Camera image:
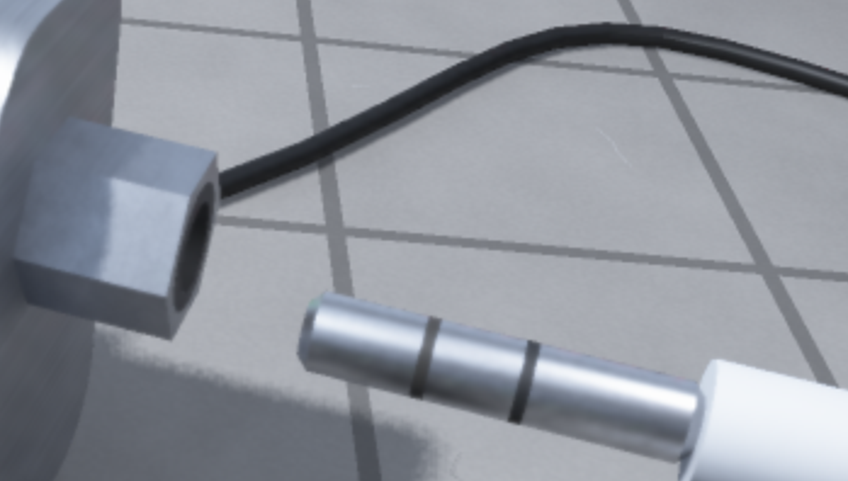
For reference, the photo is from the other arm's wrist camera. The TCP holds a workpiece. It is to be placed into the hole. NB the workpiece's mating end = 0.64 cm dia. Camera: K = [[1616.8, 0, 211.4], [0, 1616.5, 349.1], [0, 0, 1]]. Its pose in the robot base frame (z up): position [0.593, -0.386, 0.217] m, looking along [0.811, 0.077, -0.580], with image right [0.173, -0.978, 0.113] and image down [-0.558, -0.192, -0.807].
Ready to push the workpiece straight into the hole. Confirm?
No. Shift the workpiece 4 mm toward the top of the picture and 3 mm to the near side. Then slide it straight in.
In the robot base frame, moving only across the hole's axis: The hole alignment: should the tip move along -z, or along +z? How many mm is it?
5 mm +z
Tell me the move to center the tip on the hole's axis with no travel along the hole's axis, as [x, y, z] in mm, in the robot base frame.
[-0.4, 0.0, 4.9]
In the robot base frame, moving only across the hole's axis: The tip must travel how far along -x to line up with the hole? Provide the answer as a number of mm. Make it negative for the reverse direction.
0
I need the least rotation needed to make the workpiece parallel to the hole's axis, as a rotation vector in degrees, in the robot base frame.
[0, 0, -1]
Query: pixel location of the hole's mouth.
(194,247)
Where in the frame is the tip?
(304,328)
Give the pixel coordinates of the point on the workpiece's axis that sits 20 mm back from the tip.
(563,392)
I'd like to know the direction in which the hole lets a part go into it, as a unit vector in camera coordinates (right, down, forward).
[-0.96, -0.25, 0.16]
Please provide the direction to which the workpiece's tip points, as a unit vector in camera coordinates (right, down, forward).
[-0.96, -0.24, 0.15]
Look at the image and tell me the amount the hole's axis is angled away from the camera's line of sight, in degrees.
79
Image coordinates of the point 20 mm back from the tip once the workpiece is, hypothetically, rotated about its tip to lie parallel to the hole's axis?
(562,393)
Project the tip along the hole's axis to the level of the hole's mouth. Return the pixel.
(188,298)
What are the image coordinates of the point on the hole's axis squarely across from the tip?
(313,276)
